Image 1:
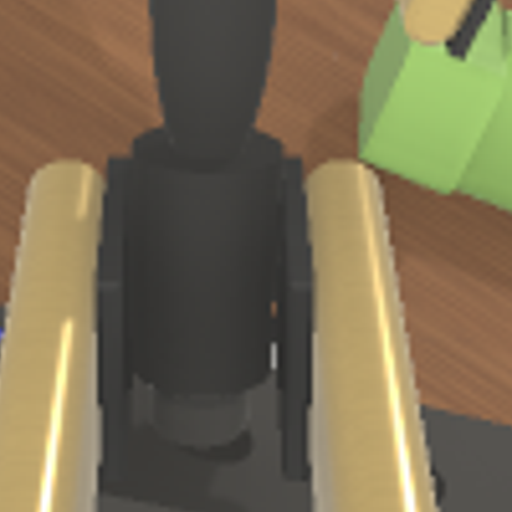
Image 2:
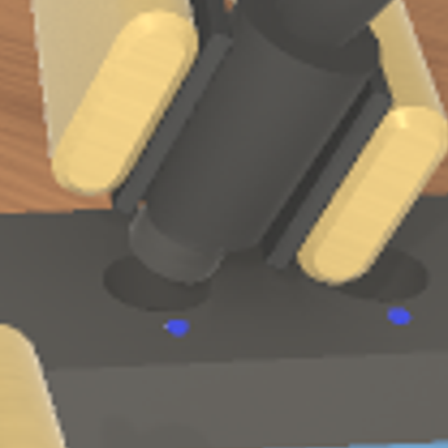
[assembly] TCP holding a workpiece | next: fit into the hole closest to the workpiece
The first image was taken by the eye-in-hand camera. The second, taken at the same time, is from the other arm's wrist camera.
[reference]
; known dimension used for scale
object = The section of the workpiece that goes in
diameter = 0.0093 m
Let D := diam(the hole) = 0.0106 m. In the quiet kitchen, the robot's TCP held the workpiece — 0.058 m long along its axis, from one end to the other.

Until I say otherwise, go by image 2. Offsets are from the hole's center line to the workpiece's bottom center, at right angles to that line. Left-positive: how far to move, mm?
1 mm
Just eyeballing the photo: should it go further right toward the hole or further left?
It should go further left.
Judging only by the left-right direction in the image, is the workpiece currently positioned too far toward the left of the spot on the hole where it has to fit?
No
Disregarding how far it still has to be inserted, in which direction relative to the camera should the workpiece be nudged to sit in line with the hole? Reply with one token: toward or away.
toward
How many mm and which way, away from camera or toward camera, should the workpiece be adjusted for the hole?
3 mm toward the camera.
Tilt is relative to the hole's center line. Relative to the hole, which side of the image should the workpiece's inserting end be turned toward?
Right
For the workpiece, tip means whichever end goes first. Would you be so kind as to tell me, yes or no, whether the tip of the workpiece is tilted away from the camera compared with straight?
Yes
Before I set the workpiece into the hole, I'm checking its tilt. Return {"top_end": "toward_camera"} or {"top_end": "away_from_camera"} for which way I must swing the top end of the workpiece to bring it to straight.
{"top_end": "away_from_camera"}
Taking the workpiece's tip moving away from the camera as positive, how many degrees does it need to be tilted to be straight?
-3°
